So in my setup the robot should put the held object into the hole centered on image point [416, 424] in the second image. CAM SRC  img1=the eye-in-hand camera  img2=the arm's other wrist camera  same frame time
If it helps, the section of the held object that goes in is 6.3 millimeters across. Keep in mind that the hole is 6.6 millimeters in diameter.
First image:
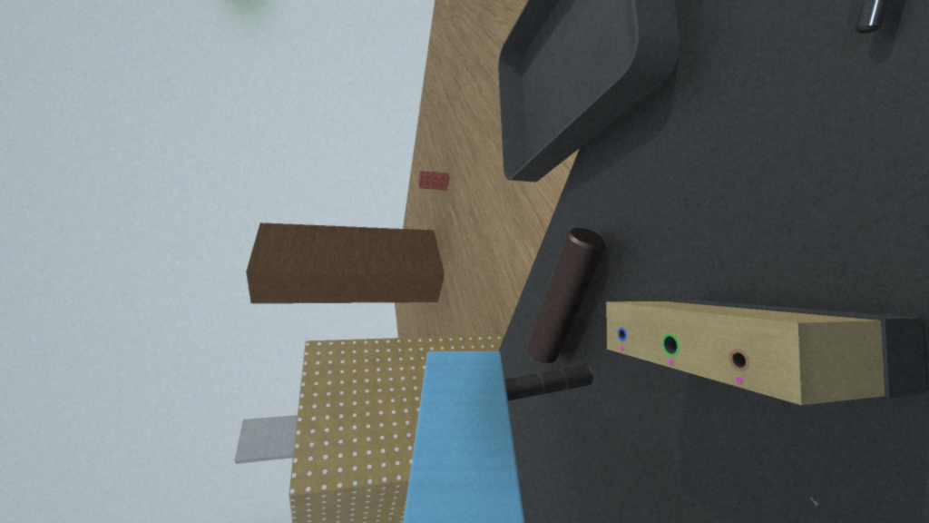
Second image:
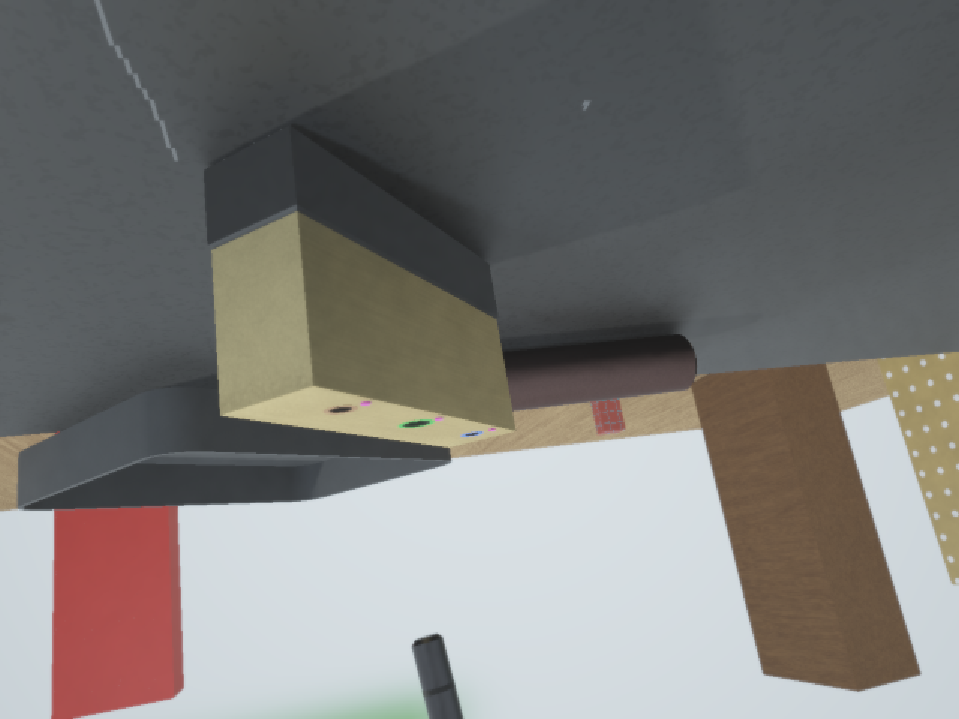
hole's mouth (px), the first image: (670, 344)
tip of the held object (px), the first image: (589, 374)
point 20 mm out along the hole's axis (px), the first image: (625, 346)
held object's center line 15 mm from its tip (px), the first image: (544, 382)
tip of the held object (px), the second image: (425, 636)
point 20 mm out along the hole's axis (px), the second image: (427, 510)
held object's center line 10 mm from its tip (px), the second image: (439, 690)
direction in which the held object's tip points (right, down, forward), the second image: [-0.28, -0.92, 0.27]
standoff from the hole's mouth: 44.9 mm
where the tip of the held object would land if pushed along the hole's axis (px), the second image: (397, 411)
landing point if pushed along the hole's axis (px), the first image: (704, 366)
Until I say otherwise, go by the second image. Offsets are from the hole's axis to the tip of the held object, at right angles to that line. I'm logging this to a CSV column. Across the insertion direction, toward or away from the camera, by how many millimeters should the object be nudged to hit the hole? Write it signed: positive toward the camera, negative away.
-15.3
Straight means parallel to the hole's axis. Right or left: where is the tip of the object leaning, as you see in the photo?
left
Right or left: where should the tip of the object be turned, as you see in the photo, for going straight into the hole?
right
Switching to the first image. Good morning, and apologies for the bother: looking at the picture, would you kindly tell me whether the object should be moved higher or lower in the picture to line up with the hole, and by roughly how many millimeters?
Higher, by 8.1 mm
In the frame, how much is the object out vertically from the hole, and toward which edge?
8.1 mm, toward the bottom edge
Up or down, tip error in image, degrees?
Up 6°
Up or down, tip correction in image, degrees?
Down 6°
